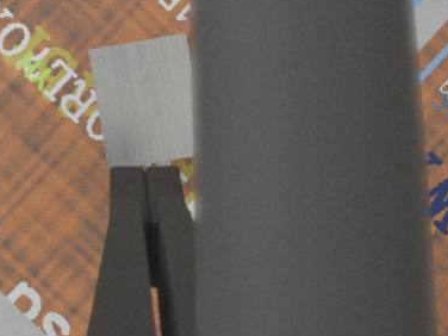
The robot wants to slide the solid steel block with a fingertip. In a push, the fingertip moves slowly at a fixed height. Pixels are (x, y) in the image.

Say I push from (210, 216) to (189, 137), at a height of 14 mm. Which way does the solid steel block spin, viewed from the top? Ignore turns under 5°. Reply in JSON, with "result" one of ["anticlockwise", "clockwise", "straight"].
{"result": "anticlockwise"}
